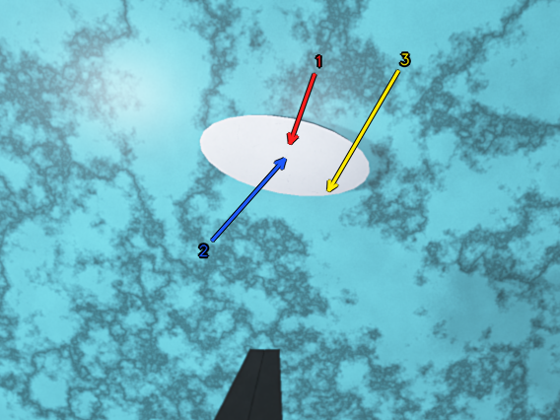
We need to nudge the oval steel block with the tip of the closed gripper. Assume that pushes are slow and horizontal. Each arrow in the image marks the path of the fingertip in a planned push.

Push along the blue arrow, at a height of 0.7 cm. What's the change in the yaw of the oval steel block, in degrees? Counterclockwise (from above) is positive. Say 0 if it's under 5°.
0
